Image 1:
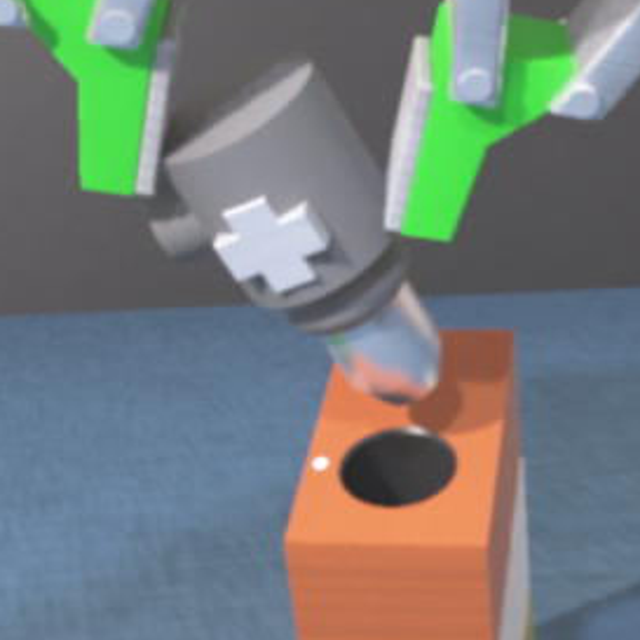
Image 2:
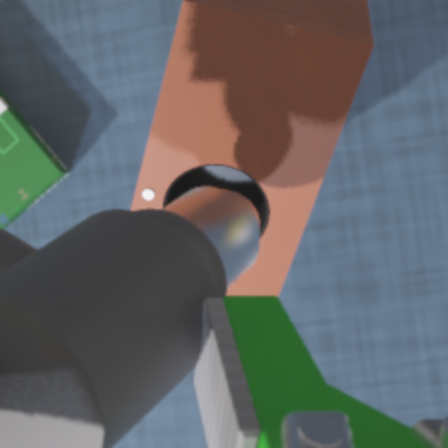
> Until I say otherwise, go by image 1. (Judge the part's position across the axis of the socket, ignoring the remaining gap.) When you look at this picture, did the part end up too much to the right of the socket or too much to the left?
right

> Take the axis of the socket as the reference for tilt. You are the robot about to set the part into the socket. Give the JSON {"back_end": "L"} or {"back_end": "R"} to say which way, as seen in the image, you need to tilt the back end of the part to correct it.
{"back_end": "R"}

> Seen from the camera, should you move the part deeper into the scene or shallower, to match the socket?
Shallower
